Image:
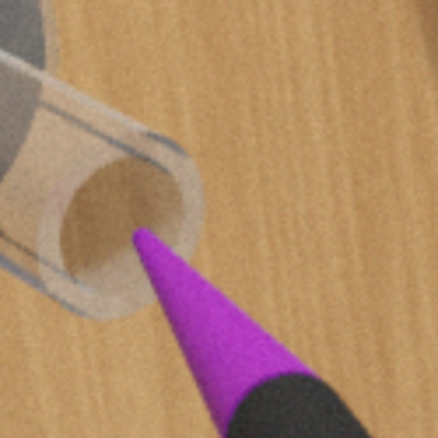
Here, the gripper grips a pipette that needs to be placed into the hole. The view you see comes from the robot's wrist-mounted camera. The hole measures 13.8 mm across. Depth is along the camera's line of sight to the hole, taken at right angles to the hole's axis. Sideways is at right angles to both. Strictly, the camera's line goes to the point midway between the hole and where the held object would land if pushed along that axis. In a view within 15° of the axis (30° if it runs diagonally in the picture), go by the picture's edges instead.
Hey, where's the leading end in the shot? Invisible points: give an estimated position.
(141, 238)

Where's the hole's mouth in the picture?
(122, 226)

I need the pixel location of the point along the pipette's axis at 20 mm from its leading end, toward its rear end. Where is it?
(209, 329)

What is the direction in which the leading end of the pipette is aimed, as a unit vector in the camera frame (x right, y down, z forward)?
[-0.39, -0.38, 0.84]

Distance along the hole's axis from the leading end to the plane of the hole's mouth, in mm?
3.4 mm

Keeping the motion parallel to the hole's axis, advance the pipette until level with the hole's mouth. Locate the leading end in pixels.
(121, 226)

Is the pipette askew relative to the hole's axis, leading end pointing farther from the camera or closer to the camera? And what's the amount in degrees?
13° farther

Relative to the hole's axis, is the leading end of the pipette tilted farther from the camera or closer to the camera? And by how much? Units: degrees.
13° farther
